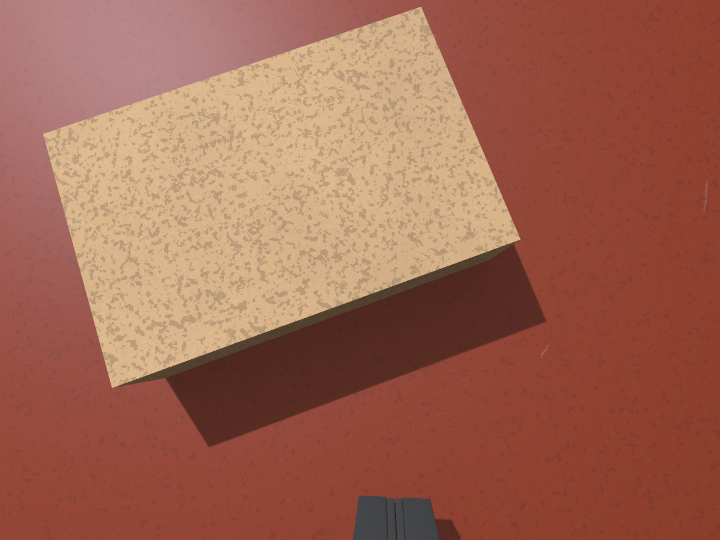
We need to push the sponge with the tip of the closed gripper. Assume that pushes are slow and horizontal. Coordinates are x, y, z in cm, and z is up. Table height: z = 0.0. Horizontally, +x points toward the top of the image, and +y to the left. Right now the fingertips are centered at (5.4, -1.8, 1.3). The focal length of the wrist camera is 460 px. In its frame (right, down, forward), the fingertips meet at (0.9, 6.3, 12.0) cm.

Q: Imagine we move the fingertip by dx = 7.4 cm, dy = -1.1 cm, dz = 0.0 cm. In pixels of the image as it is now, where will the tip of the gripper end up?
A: (429, 233)

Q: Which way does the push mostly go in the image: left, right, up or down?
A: up

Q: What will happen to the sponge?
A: It slides, and turns counterclockwise by about 15° (seen from above).
